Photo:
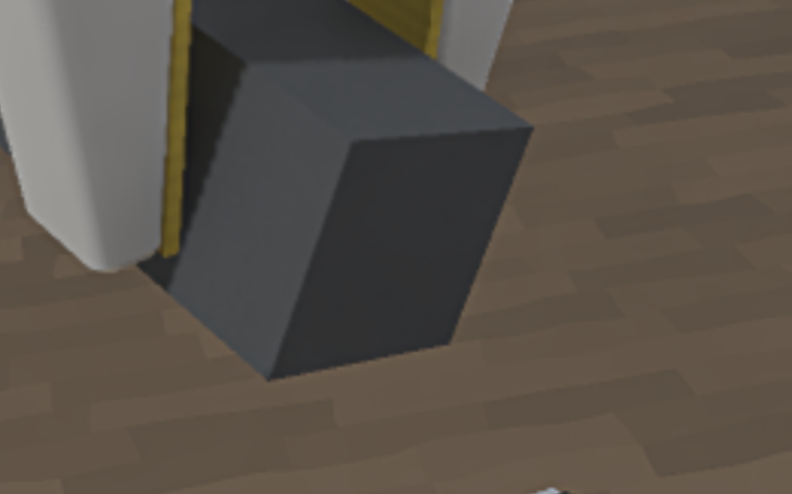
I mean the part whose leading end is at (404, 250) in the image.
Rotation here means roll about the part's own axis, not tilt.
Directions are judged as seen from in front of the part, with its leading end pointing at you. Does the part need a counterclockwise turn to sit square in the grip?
yes
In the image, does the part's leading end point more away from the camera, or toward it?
toward
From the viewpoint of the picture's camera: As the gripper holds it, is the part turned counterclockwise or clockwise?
clockwise
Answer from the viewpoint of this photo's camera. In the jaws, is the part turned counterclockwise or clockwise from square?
clockwise
